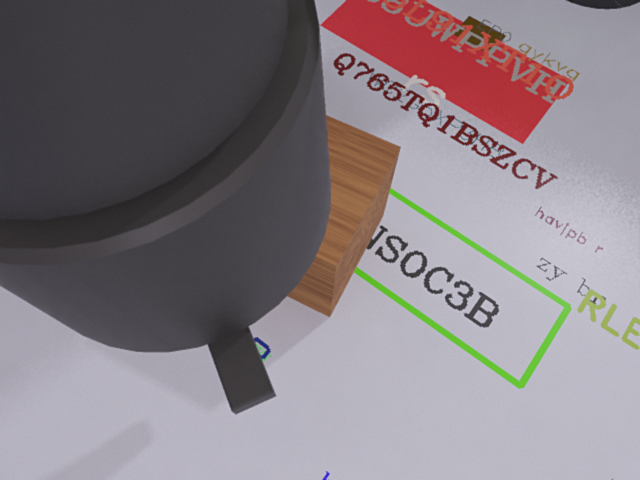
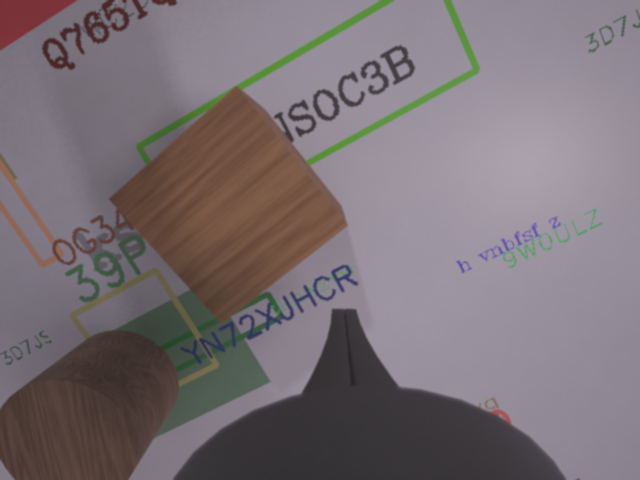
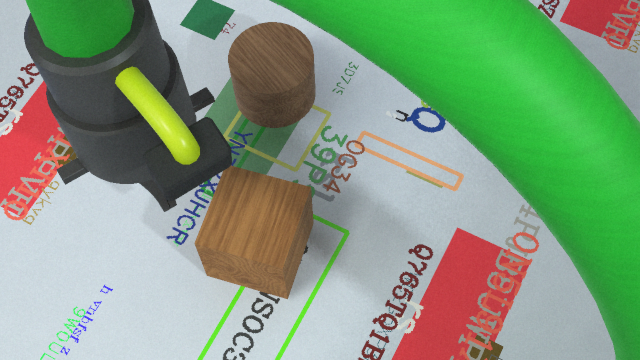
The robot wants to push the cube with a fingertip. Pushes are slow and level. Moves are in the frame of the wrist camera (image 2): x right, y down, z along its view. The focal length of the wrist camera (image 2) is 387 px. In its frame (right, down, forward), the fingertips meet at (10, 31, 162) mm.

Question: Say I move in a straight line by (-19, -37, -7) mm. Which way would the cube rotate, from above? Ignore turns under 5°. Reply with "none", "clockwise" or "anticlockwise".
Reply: anticlockwise
